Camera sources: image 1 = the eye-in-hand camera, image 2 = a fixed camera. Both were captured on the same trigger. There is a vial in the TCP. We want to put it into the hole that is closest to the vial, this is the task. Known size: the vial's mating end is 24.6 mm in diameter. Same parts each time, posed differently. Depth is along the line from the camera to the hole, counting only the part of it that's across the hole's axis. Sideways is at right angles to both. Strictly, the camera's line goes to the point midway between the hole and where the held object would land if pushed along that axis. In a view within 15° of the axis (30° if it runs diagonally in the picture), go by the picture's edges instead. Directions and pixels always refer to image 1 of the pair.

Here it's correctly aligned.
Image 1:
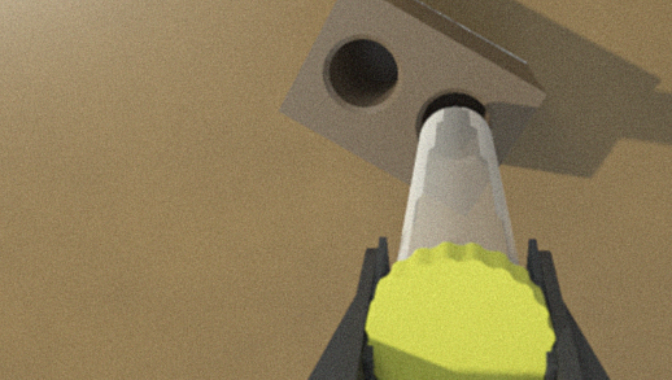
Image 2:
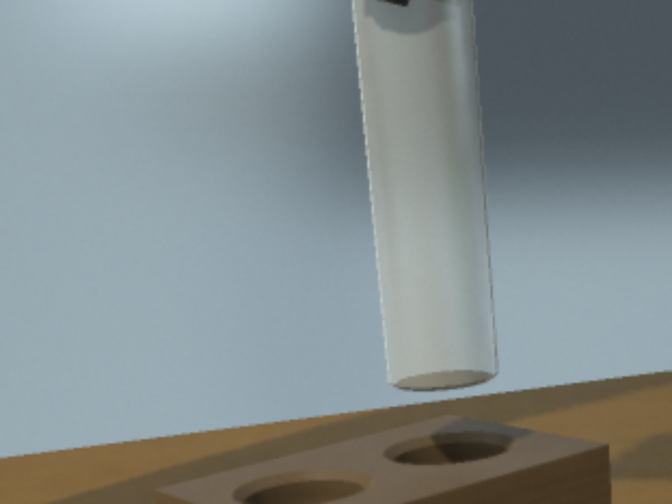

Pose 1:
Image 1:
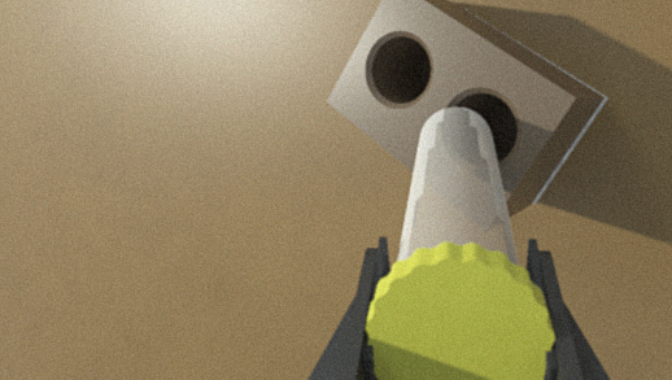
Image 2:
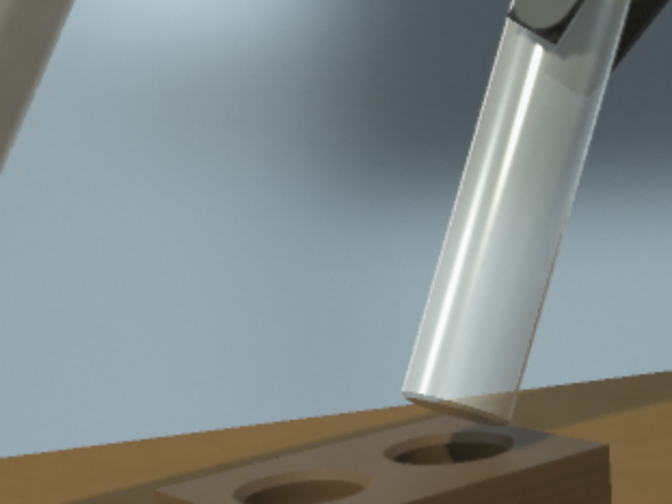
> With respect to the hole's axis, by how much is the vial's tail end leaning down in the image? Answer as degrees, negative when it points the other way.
18

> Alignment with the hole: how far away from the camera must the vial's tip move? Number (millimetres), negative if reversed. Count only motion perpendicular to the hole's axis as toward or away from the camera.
-5.7

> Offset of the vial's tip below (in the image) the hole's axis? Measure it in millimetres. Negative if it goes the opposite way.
2.5

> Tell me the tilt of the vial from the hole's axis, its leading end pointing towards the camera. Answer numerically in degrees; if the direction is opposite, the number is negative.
-20

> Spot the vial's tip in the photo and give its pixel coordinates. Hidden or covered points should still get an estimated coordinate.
(455, 141)

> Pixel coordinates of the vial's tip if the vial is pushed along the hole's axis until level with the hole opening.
(466, 139)

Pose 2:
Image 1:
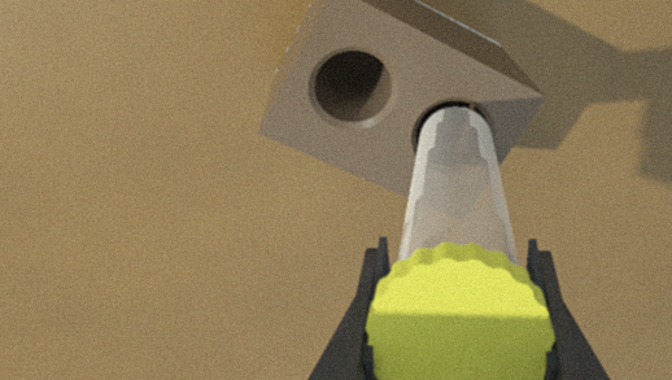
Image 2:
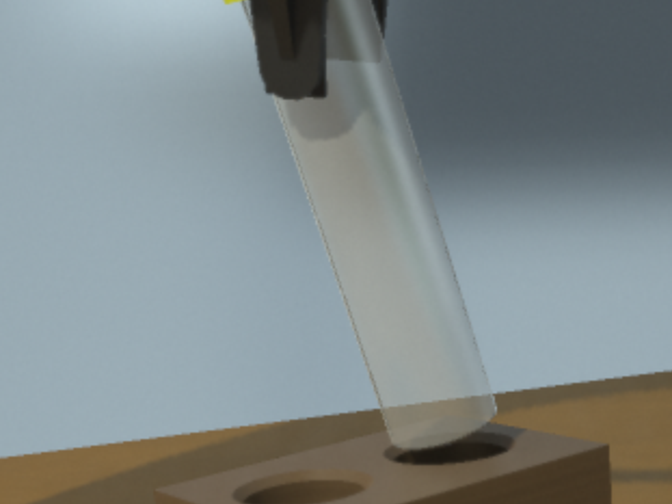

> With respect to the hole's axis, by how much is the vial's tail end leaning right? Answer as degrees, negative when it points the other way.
-7

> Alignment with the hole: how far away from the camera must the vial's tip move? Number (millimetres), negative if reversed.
0.6

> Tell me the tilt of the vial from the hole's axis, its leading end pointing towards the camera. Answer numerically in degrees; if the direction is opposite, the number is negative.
-12

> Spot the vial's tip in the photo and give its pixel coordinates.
(455, 141)

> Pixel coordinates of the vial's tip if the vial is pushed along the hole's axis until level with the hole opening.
(453, 135)

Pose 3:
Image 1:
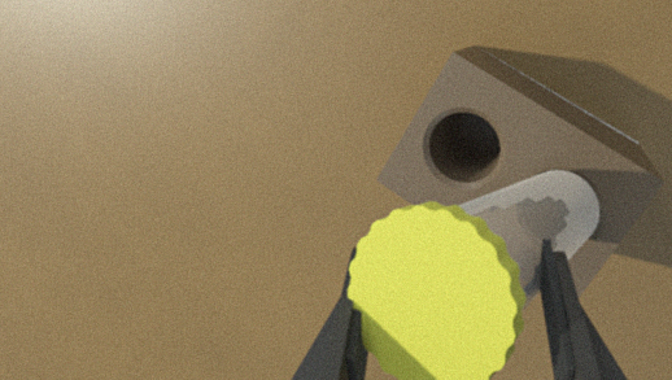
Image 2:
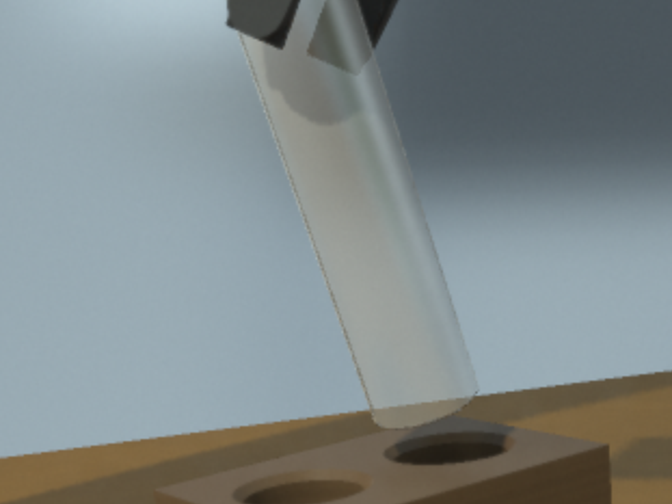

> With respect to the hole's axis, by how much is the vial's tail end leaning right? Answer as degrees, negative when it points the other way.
-12

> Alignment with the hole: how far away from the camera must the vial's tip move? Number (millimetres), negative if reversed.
4.5

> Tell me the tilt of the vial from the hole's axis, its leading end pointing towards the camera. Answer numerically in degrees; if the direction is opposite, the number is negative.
-9

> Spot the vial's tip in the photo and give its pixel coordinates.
(560, 207)

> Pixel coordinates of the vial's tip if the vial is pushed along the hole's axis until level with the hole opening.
(560, 198)
